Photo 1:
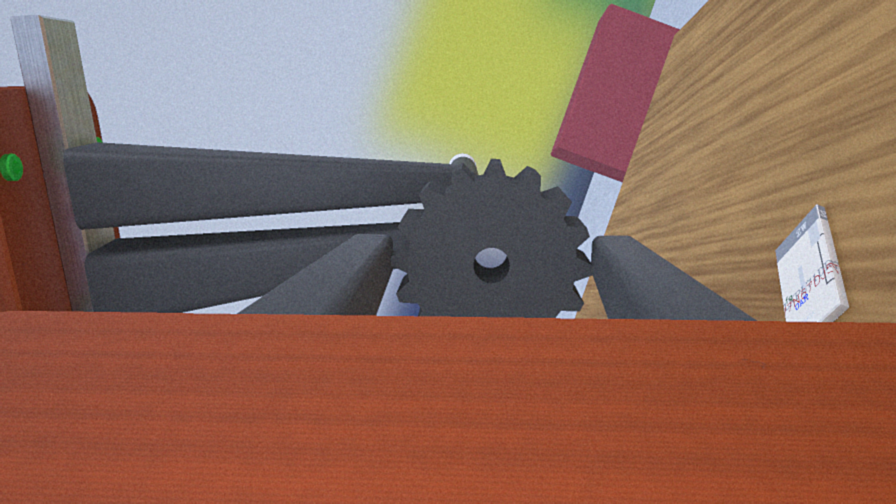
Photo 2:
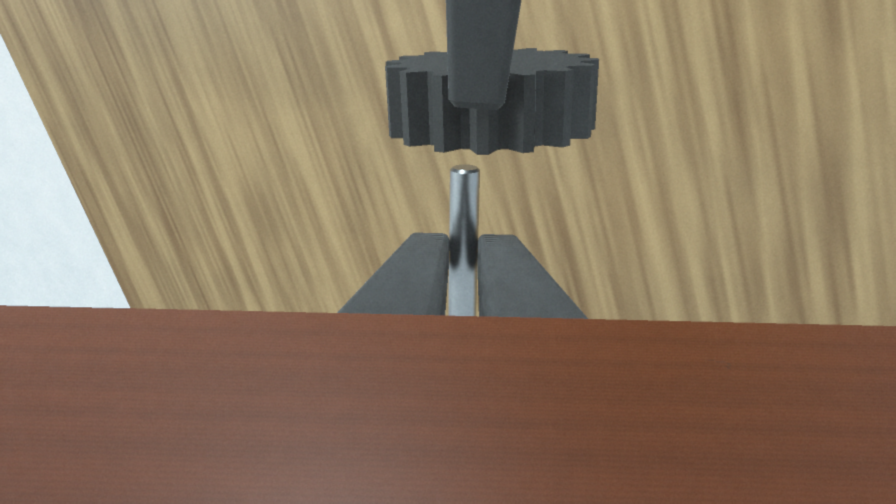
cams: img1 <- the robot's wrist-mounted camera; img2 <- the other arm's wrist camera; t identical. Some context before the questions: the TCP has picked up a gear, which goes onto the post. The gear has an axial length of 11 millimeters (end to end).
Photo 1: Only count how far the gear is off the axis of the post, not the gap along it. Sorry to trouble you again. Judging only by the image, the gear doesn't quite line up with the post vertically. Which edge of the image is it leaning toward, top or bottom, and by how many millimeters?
Bottom, 4.1 mm

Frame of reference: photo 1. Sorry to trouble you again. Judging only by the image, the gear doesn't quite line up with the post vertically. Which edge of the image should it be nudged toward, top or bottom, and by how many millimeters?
Top, 4.1 mm

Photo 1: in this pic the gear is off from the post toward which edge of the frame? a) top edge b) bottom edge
b

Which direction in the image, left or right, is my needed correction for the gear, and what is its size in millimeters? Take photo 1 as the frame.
Left, 3.2 mm

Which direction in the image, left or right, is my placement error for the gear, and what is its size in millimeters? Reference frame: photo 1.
Right, 3.2 mm

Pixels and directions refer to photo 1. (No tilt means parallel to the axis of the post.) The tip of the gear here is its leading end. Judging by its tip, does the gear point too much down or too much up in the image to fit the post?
down

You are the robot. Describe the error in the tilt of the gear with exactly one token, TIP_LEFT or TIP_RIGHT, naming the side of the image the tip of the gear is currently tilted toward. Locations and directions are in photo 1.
TIP_RIGHT

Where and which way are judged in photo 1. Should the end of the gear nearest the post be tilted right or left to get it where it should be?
left

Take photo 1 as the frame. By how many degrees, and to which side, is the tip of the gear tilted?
3° to the right
